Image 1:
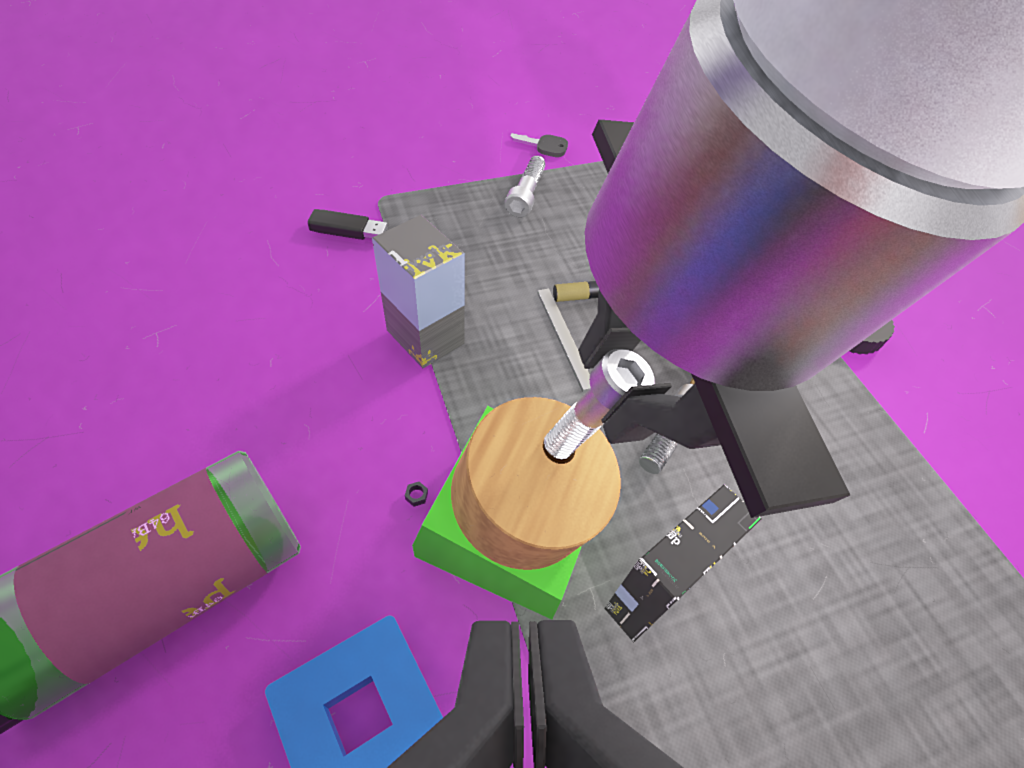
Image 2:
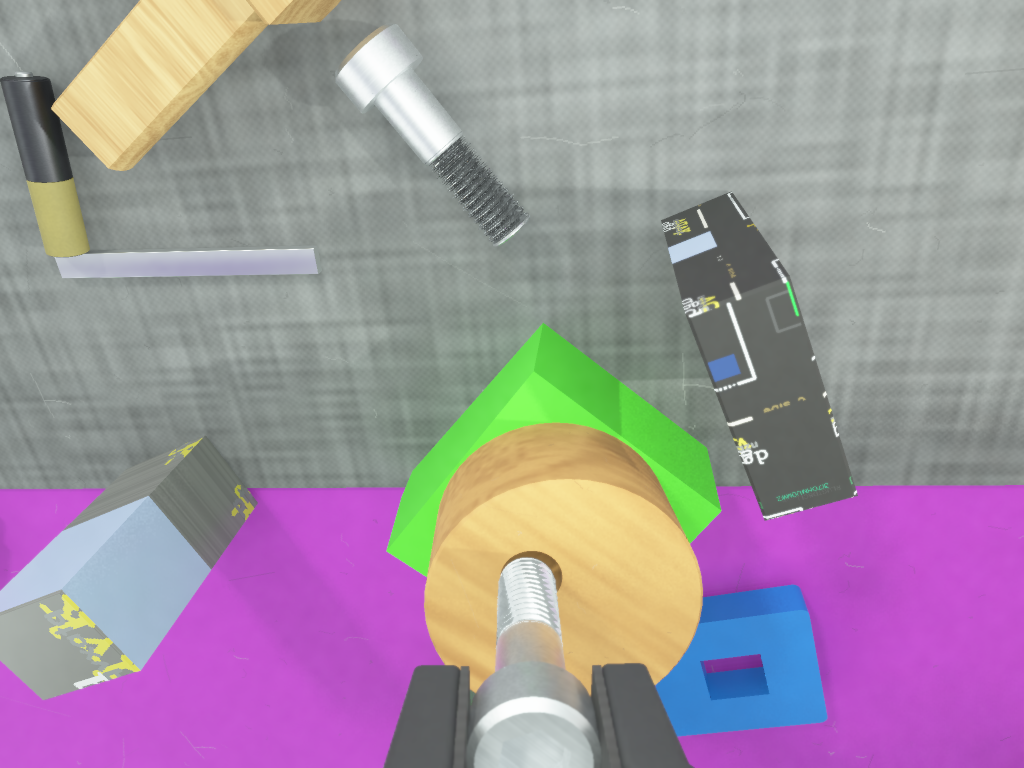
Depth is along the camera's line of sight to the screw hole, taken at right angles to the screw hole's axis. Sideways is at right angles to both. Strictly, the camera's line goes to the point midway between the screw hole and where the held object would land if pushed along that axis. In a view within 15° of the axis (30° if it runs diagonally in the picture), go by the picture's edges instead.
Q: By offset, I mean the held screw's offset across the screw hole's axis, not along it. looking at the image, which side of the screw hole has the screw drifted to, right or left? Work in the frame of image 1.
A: left

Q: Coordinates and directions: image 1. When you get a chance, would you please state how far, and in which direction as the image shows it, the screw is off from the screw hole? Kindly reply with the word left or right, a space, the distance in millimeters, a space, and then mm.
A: left 1 mm

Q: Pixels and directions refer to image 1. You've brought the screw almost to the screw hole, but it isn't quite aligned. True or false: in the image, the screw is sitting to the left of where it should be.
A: True

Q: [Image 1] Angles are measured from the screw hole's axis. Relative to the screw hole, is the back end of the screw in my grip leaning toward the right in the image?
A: Yes

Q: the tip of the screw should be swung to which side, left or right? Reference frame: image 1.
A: right

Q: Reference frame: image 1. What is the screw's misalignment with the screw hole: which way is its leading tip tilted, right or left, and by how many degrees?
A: Left, 3 degrees

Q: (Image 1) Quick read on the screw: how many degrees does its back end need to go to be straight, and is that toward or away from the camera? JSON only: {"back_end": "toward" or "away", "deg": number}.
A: {"back_end": "toward", "deg": 6}
